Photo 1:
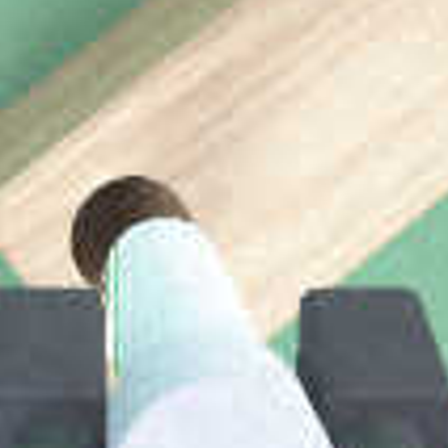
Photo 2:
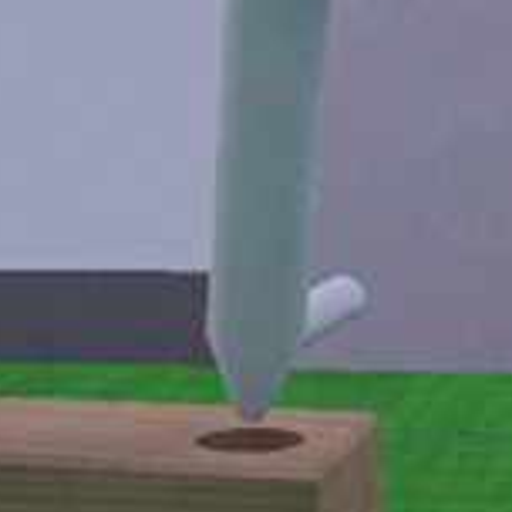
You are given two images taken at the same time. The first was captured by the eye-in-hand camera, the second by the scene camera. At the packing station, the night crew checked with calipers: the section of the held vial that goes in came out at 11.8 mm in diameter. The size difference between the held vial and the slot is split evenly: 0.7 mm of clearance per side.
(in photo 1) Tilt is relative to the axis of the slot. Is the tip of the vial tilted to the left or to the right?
The tip is tilted to the right.

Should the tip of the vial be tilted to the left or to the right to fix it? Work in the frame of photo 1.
The tip should be tilted to the left.

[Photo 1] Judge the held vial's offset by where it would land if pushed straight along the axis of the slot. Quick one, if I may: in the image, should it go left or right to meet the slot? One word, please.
left

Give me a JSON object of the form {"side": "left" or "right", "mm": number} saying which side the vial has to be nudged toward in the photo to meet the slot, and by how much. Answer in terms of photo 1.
{"side": "left", "mm": 2.4}

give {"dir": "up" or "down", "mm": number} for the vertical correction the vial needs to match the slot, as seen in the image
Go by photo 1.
{"dir": "up", "mm": 1.9}
